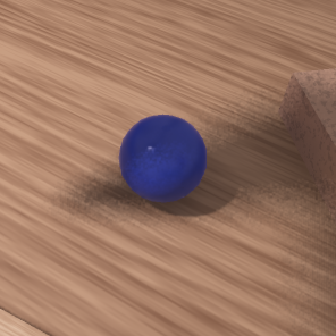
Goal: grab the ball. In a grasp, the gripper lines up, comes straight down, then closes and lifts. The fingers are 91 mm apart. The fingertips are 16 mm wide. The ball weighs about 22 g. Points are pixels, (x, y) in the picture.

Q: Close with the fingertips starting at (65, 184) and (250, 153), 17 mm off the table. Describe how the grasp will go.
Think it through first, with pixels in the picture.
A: Way in: clear.
The fingers overlap it by 25 mm from their tips.
Width at the pads: 41 mm
Once gripped, the pads press on it head-on.
Weight: about 22 g
Center of mass: (162, 158), 3 mm horizontally from the middle of where it's gripped
The pads can hold that.
Answer: It's held firmly, and lifts cleanly.
